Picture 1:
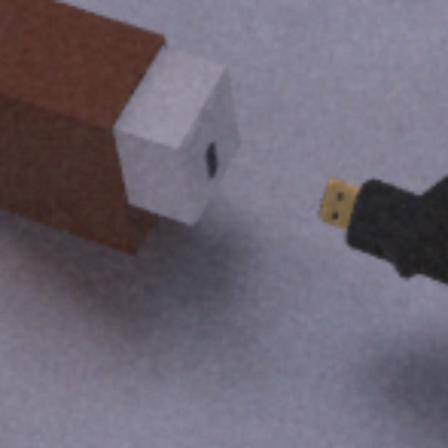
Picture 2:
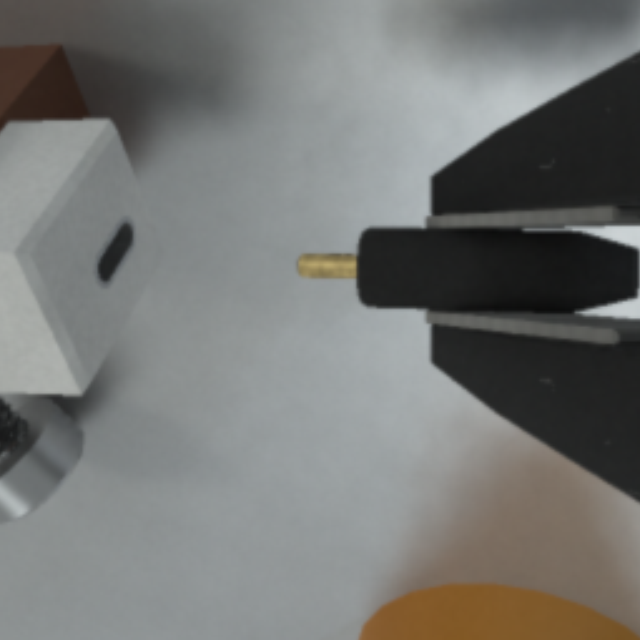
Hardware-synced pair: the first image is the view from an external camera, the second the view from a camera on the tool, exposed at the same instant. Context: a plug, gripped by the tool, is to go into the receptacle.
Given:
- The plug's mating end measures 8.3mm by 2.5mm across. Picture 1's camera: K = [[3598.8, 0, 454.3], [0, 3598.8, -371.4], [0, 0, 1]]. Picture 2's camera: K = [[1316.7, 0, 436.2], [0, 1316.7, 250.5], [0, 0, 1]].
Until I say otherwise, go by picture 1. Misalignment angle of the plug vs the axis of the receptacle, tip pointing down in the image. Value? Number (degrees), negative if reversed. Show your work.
Tip at [324, 198]
10 mm back along its center line: [373, 217]
If it were straight, that would be at [374, 214]
The difference has a component of 2.4 px down in the image
At about 5.66 px/mm, that's 2.4 / 5.66 = 0.4 mm
Its tail end leans asin(0.4 / 10) = 2° that way, so its tip points up in the image
=> -2
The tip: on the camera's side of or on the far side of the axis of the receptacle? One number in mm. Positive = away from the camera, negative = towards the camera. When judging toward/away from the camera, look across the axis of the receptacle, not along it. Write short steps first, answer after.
Picture 1: tip at [324, 198], receptacle at [211, 159]
Picture 2: tip at [310, 265], receptacle at [115, 251]
Let g be the gap along the axis, d the offset away from picture 1's camera, and s the offset downward in picture 1
s ≈ 0.1 mm
In picture 1 it looks 21.4 mm out along the axis: 0.94 g + 0.34 d = 21.4
In picture 2 it looks 1.4 mm across the axis (down is positive): -0.94 d + 0.34 s = 1.4
Solving: g = 23.3 mm, d = -1.5 mm
=> -1.5
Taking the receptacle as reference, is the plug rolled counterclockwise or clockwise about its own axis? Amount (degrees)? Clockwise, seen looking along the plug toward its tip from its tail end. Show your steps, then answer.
Across its tip, its midline runs from [319, 219] to [329, 176]
Matched to the receptacle, that would run from [325, 211] to [322, 184]
So it's rolled about 39° clockwise
=> Clockwise, 39°
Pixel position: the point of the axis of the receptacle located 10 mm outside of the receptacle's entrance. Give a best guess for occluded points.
[260, 176]
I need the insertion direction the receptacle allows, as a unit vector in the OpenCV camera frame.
[-0.91, -0.25, 0.32]
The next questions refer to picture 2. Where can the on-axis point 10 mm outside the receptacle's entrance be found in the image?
[197, 251]
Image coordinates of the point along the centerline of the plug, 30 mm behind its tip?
[594, 272]
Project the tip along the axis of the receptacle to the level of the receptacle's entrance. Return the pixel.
[113, 264]
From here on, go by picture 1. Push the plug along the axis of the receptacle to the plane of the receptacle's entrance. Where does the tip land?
[208, 159]
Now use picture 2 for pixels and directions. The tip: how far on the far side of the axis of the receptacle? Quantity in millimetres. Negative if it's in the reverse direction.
-0.4
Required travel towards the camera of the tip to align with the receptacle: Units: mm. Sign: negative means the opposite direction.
-0.4
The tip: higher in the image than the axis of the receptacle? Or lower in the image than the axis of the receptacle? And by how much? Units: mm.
Lower, 1.4 mm
